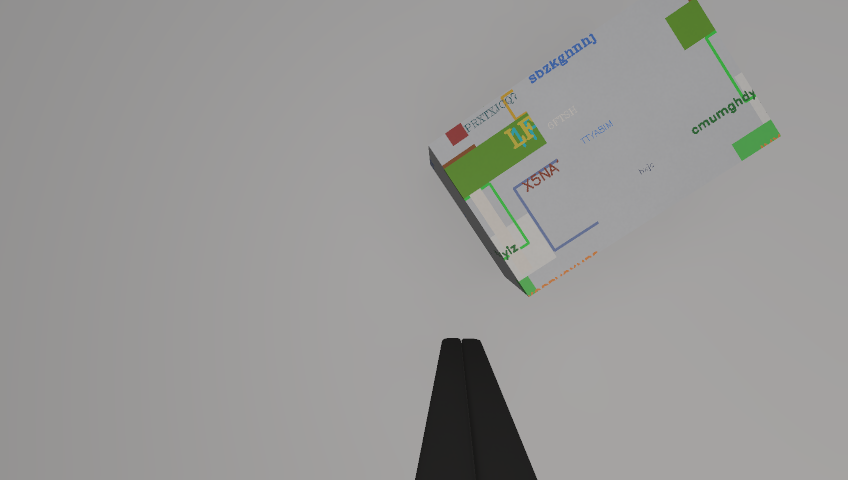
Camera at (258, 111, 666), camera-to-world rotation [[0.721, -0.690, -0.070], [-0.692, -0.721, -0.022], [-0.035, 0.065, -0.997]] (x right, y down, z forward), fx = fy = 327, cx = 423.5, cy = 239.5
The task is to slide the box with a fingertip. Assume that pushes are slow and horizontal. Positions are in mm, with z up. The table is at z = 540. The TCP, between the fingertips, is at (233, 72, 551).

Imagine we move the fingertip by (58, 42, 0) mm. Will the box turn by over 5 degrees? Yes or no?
Yes
